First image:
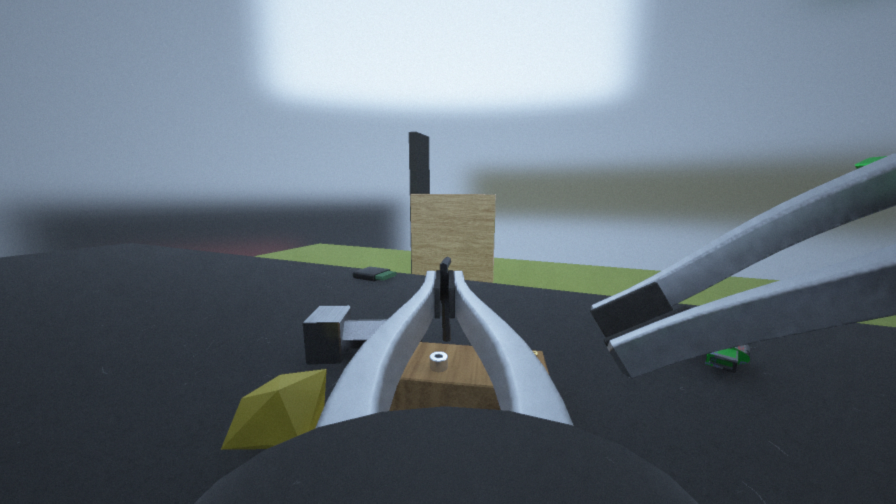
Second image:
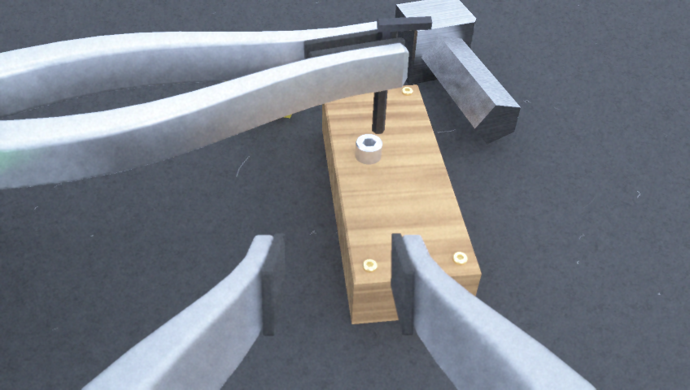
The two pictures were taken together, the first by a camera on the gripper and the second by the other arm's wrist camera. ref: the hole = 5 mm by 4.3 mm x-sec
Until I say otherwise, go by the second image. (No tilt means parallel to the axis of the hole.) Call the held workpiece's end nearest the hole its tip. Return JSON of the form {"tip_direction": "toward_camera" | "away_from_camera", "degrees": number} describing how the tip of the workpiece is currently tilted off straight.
{"tip_direction": "toward_camera", "degrees": 2.2}
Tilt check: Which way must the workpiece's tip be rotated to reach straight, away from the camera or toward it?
The tip must be rotated 2.2° away from the camera.
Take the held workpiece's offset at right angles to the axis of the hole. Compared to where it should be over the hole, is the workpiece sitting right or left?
right
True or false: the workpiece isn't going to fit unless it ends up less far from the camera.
False
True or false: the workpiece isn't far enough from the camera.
True
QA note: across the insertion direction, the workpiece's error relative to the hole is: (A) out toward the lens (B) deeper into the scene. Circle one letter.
A
